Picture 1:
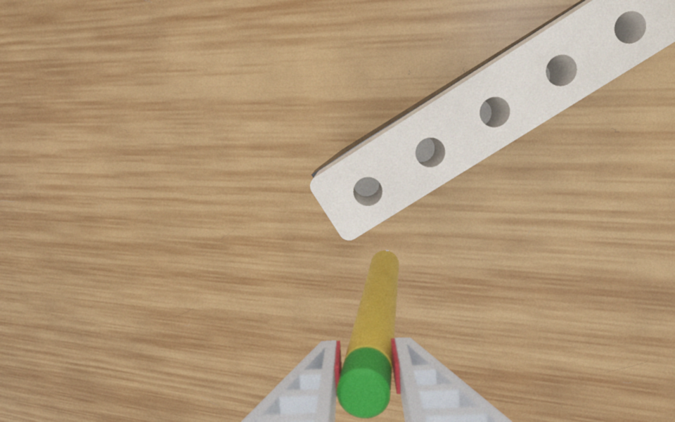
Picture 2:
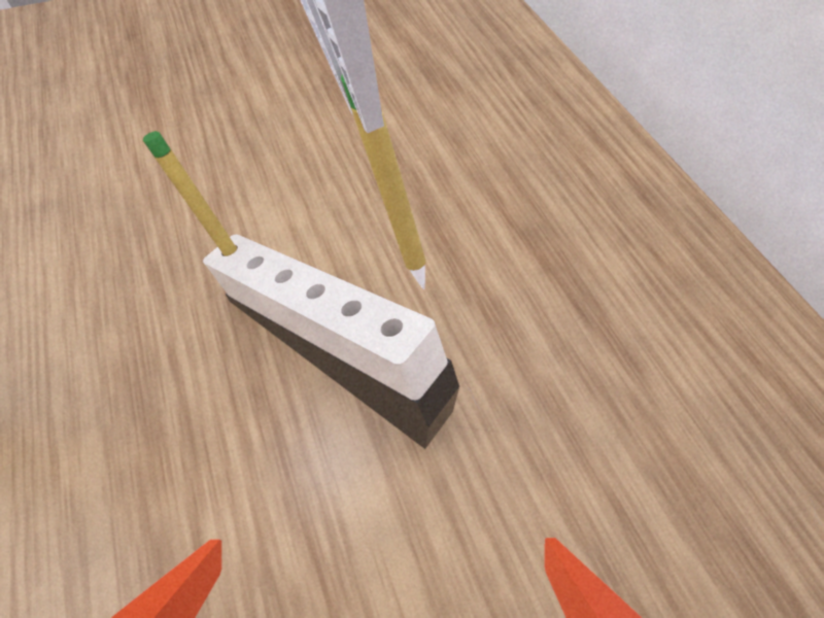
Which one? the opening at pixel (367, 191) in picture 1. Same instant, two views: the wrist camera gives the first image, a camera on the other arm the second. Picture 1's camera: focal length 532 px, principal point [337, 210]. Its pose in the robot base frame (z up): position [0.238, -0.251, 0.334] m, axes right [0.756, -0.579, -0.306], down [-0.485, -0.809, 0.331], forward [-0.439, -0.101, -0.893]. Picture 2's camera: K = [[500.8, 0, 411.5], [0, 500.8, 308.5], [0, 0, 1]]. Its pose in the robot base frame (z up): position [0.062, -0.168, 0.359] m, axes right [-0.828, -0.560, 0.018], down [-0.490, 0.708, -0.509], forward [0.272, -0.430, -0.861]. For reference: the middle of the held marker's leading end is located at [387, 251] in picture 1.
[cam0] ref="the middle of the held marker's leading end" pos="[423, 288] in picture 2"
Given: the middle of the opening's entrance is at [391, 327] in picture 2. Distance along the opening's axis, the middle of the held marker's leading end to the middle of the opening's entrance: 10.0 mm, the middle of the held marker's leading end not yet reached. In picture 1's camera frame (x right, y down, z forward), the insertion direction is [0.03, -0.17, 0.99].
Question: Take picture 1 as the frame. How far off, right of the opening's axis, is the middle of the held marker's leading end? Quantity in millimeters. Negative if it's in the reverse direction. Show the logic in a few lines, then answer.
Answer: Leading end at [387, 251], opening at [367, 191]
Gap along the axis ≈ 10.0 mm
Pushed straight in, it lands at [385, 245]
Its miss has a component of 18.6 px right
Scale that way ≈ 2.14 px/mm
Offset = 18.6 / 2.14 = 8.7 mm
Answer: 8.7
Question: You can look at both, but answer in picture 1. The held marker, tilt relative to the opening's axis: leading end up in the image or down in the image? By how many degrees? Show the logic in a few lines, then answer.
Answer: Leading end at [387, 251]
50 mm back along its center line: [381, 283]
If it were straight, that would be at [395, 284]
The difference has a component of 0.3 px up in the image
At about 2.67 px/mm, that's 0.3 / 2.67 = 0.1 mm
Its back end leans asin(0.1 / 50) = 0° that way
Answer: 0°
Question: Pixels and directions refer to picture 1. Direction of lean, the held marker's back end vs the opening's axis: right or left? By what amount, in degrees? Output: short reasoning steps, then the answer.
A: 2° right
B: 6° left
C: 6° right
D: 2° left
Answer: Leading end at [387, 251]
50 mm back along its center line: [381, 283]
If it were straight, that would be at [395, 284]
The difference has a component of 14.0 px left
At about 2.78 px/mm, that's 14.0 / 2.78 = 5.0 mm
Its back end leans asin(5.0 / 50) = 6° that way, so its leading end points right
Answer: B
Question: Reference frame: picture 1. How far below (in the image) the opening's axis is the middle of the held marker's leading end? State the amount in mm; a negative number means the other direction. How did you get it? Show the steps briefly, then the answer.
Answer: Leading end at [387, 251], opening at [367, 191]
Gap along the axis ≈ 10.0 mm
Pushed straight in, it lands at [385, 245]
Its miss has a component of 54.3 px down in the image
Scale that way ≈ 2.11 px/mm
Offset = 54.3 / 2.11 = 25.7 mm
Answer: 25.7
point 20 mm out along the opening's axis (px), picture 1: [369, 197]
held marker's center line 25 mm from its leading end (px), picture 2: [414, 259]
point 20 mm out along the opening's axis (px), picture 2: [381, 304]
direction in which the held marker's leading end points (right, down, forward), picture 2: [0.21, 0.58, 0.78]
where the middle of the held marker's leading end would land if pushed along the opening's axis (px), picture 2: [427, 300]
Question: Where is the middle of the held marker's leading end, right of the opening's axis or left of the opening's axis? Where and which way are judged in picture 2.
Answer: right
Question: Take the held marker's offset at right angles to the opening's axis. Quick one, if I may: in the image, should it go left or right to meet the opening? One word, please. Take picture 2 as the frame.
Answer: left
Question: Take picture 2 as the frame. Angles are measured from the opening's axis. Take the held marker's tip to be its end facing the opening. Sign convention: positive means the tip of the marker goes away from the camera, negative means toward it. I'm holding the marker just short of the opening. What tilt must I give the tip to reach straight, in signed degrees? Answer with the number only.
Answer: -6
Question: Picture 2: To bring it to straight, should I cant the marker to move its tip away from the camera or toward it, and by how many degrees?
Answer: Tip toward the camera, 6°
